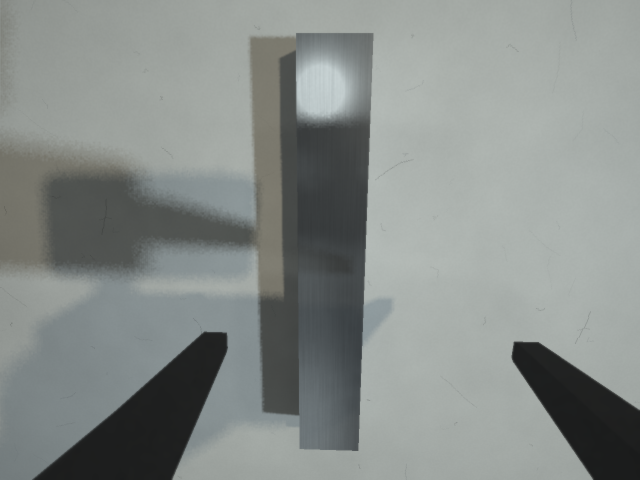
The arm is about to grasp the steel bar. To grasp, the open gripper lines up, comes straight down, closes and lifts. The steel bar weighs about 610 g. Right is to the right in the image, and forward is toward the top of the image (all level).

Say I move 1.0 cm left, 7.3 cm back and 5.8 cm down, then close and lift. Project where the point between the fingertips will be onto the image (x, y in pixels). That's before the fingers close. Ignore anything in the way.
[328, 426]

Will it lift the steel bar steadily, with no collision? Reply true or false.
false

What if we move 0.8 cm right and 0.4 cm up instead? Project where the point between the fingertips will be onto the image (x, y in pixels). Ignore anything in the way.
[402, 352]
